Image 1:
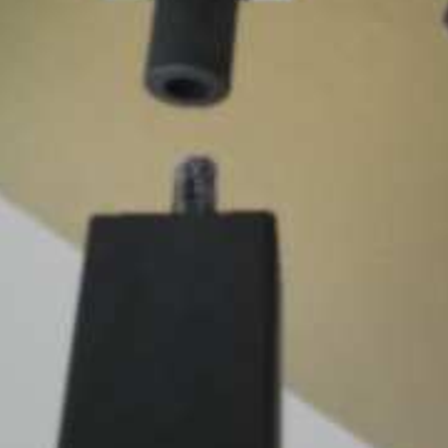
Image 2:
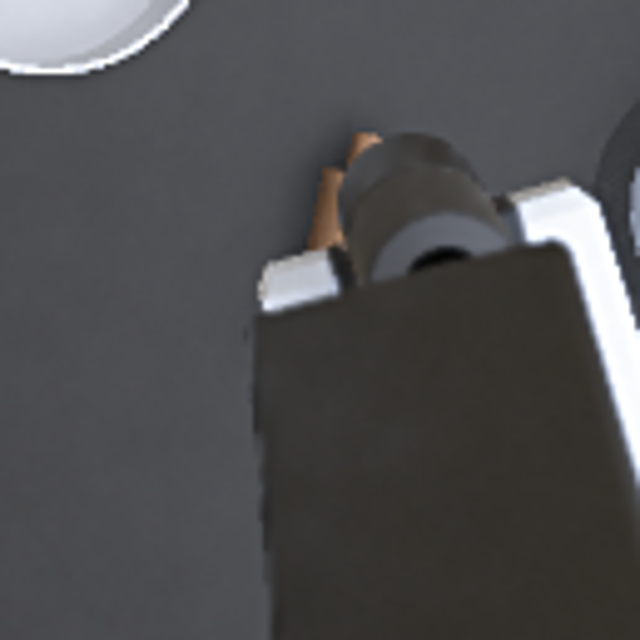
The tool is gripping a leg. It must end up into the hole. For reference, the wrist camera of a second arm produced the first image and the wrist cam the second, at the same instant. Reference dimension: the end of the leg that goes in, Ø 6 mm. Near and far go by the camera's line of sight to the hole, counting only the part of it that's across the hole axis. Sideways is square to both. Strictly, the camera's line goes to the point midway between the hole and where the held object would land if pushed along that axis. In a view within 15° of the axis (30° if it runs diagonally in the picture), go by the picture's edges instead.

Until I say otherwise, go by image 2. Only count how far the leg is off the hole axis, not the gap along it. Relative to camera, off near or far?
Near
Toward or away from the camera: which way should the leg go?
Away from the camera
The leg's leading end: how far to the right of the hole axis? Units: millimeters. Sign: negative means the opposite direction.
-2.4
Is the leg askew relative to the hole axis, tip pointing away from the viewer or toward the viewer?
toward
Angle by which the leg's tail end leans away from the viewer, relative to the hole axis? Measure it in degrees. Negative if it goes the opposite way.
10
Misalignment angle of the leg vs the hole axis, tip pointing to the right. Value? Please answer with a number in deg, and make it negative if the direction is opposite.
5
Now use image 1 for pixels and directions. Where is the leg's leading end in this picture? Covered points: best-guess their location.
[197, 166]
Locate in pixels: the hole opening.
[186, 89]
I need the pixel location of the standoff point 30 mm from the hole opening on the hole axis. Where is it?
[161, 304]
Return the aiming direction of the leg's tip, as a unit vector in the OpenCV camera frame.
[-0.01, -0.75, 0.66]
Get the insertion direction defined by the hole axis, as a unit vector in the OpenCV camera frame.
[0.05, -0.86, 0.51]
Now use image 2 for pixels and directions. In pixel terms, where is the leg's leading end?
[426, 327]
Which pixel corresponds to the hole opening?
[446, 289]
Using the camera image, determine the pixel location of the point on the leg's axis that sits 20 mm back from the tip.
[451, 461]
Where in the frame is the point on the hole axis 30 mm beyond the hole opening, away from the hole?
[495, 402]
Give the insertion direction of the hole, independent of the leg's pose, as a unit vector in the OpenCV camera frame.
[-0.05, -0.35, 0.93]
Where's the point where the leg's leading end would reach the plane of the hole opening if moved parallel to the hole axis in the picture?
[410, 288]
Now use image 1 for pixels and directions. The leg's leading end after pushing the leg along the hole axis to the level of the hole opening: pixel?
[205, 92]
